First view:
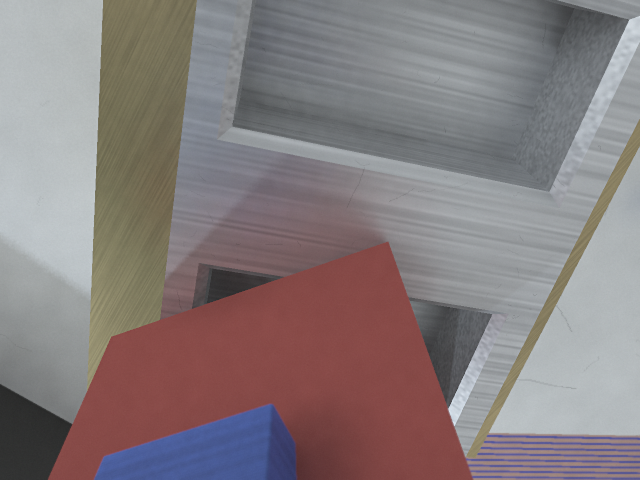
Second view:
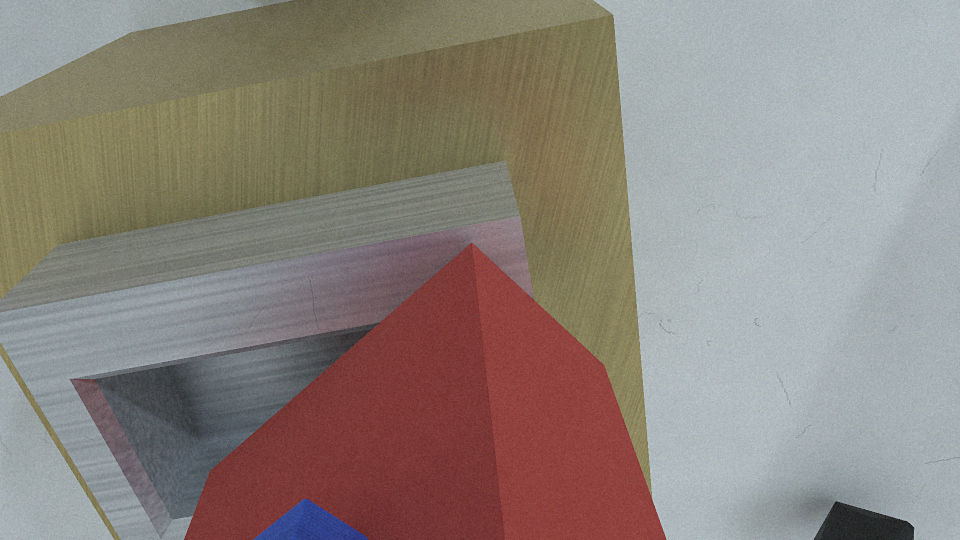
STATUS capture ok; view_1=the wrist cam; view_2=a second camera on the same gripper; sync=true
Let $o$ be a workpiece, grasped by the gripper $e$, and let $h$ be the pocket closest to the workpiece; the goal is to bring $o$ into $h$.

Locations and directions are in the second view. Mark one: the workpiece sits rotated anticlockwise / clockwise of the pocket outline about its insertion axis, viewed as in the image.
anticlockwise
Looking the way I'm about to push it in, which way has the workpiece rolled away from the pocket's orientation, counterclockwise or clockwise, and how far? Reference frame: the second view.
Counterclockwise, 33°.
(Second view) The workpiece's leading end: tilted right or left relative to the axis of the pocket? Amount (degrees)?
0°
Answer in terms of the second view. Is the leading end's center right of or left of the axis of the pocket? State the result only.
right
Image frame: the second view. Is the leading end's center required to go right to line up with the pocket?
no
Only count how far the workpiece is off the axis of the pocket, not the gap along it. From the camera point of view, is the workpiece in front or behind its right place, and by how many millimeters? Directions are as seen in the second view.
In front, 4.2 mm
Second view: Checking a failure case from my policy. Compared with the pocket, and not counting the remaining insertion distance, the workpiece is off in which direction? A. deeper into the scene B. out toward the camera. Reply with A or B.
B
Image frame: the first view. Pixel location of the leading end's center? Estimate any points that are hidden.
(274, 345)
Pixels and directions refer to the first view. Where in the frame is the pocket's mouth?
(339, 356)
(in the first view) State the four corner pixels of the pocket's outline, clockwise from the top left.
(208, 273), (495, 320), (446, 424), (189, 392)
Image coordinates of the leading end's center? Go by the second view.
(402, 419)
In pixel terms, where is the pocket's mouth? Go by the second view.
(313, 430)
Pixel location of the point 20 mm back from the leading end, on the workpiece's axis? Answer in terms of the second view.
(396, 522)
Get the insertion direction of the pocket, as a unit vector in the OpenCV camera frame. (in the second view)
[-0.06, -0.48, 0.88]
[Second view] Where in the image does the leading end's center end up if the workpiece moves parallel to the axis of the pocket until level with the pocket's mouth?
(402, 418)
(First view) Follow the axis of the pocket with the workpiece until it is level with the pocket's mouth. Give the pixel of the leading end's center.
(274, 345)
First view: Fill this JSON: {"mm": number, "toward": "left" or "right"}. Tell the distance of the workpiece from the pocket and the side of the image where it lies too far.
{"mm": 13.1, "toward": "left"}
